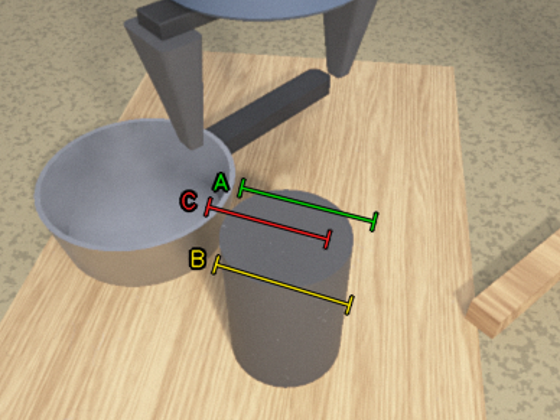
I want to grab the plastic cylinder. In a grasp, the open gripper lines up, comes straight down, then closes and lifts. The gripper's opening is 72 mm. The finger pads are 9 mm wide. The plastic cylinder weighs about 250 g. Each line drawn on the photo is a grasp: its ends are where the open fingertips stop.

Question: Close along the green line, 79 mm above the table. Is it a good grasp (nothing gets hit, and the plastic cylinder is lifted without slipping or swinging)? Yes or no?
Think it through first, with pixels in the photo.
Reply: Open fingertips: (241, 187) and (374, 221)
Way in: clear.
The fingers overlap it by 8 mm from their tips.
They meet a corner or a slope.
That's too steep for friction to hold.
Answer: No
